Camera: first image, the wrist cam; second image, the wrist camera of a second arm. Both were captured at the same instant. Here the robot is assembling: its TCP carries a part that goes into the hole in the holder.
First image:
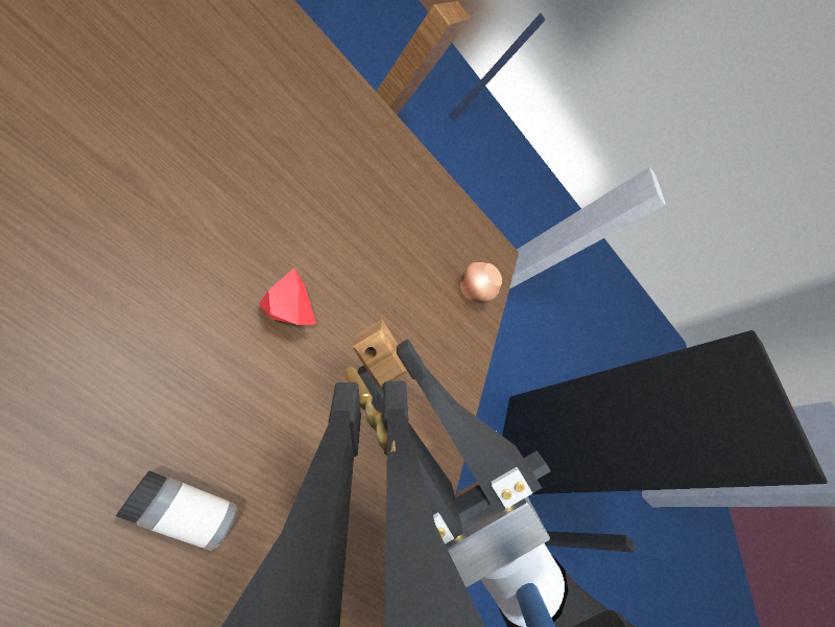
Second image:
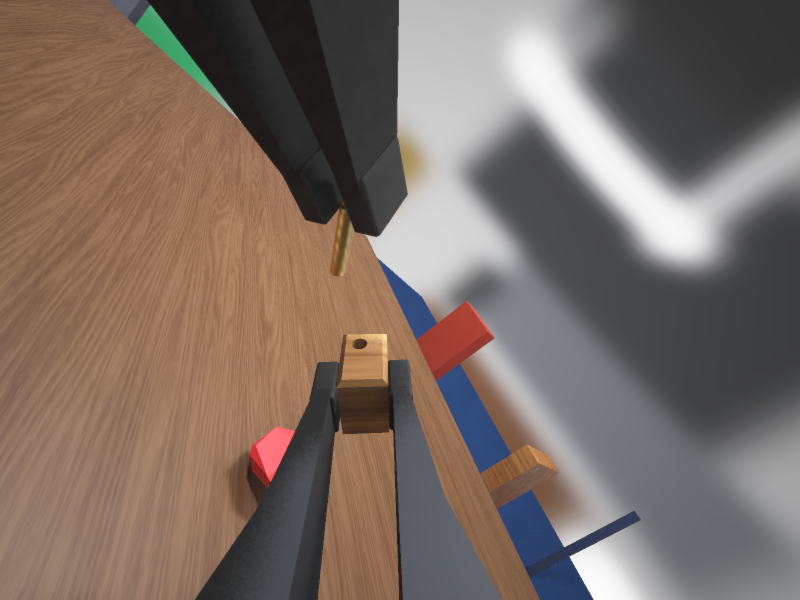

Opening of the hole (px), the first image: [370, 352]
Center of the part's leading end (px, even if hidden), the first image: [349, 372]
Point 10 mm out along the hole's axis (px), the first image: [369, 358]
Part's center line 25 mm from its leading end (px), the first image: [363, 397]
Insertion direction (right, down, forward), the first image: [-0.07, -0.18, 0.98]
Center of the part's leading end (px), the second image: [337, 272]
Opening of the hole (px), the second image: [359, 343]
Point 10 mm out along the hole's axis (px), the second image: [357, 324]
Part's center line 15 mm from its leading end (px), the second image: [343, 239]
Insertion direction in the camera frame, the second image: [-0.01, 0.82, 0.57]
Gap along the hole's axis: 30.6 mm
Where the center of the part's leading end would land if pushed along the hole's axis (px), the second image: [344, 337]
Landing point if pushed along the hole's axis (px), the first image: [356, 352]
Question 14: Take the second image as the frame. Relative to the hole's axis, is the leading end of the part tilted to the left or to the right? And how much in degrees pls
12 deg left
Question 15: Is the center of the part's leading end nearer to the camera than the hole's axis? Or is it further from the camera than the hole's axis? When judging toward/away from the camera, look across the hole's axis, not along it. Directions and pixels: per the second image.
Further
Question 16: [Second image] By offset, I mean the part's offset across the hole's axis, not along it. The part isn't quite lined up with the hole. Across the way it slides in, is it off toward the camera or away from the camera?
away
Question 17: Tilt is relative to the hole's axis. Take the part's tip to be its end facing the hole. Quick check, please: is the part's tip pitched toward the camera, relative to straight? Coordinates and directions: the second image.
No
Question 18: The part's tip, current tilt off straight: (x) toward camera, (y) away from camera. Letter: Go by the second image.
y
